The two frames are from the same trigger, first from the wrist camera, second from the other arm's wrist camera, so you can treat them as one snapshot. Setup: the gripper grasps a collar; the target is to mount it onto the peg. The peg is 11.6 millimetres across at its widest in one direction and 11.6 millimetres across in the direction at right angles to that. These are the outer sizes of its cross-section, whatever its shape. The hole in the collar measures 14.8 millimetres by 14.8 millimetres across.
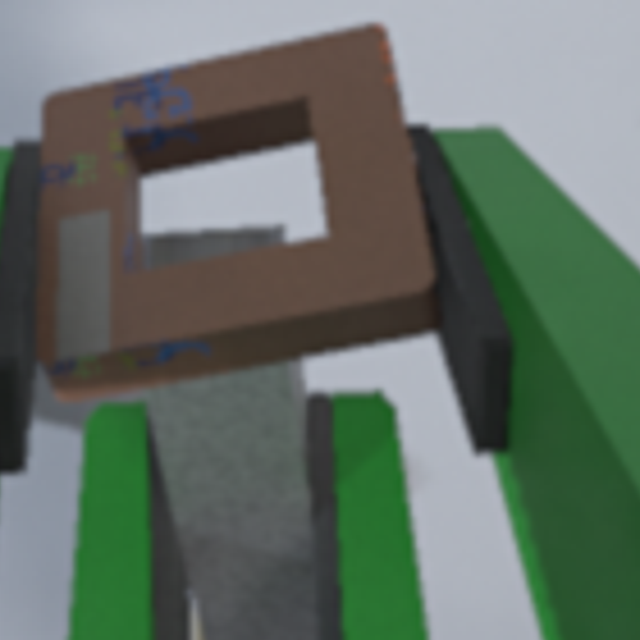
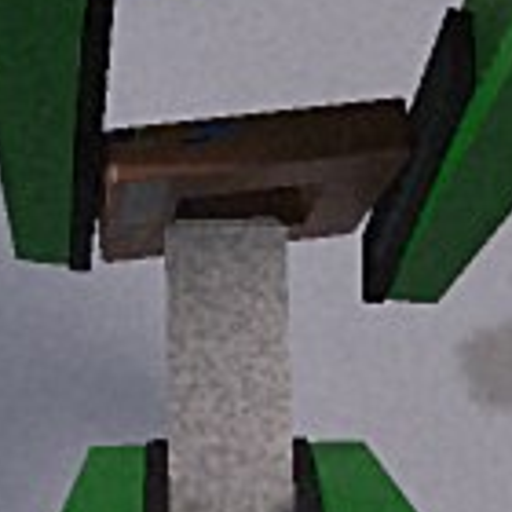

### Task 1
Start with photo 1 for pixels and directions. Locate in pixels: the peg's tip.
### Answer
(209,274)
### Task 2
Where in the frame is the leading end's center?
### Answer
(235,227)
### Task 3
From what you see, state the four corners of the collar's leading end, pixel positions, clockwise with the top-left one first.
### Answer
(59,137), (396,65), (447,335), (54,408)
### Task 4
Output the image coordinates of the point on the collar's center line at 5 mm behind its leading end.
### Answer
(220,182)
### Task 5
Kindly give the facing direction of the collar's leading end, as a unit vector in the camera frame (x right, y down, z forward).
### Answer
[0.26, 0.69, 0.67]
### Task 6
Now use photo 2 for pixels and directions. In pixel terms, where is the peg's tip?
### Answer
(223,232)
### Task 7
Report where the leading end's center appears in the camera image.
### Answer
(244,212)
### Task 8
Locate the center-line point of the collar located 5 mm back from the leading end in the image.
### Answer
(237,164)
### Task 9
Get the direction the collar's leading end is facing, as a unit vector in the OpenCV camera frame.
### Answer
[0.14, 0.98, -0.11]
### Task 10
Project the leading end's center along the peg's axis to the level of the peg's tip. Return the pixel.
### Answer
(245,237)
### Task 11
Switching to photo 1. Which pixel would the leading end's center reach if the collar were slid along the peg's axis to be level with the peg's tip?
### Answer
(239,250)
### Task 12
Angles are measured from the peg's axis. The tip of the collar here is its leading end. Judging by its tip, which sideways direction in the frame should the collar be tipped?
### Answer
Left
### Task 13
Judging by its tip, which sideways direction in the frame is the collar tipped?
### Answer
Right
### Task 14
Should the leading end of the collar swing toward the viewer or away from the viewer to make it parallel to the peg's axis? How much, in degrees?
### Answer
1° away
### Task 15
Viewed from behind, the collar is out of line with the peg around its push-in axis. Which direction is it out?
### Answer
Counterclockwise
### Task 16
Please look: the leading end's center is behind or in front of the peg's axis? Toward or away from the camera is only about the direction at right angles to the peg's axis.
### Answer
behind
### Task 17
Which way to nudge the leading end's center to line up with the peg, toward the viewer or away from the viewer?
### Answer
toward
